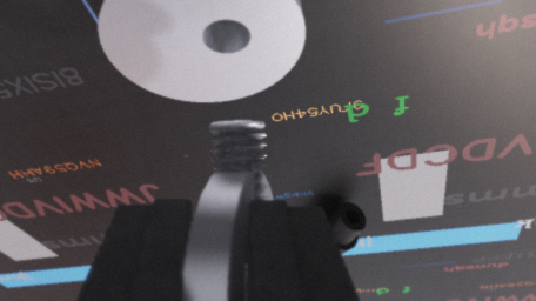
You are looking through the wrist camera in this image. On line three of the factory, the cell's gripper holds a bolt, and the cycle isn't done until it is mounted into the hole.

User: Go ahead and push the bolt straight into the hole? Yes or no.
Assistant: No. Tilt the bolt's tail end 28° towards the camera, pivoting on its tip. Shift the bolt 2.0 mm left. Then slide it straight in.
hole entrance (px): [226, 37]
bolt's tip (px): [237, 123]
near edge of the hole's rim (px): [226, 19]
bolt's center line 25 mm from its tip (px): [241, 295]
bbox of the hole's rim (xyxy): [202, 19, 250, 53]
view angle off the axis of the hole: 46°
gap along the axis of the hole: 20.8 mm
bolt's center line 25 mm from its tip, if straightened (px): [240, 294]
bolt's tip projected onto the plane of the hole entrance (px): [235, 36]
